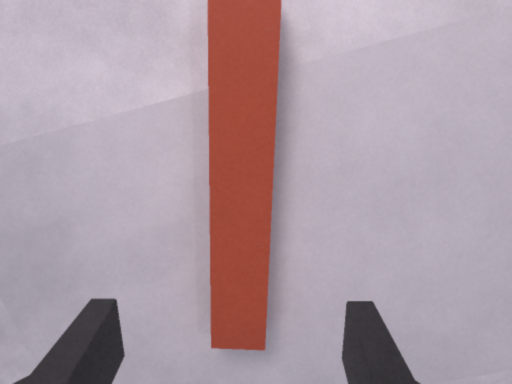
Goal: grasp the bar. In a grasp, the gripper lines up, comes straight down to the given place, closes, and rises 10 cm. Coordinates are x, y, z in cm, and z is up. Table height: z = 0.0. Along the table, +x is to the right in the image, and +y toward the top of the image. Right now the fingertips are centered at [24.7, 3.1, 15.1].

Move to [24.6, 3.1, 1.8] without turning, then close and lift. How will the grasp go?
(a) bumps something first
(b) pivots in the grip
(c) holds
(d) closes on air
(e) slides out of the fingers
c

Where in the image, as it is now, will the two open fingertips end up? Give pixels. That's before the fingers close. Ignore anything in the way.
[192, 187] and [303, 187]

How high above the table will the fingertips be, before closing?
1.8 cm

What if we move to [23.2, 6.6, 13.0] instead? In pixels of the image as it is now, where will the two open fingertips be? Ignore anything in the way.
[84, 199] and [293, 200]

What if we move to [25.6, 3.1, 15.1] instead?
[151, 329] and [375, 331]
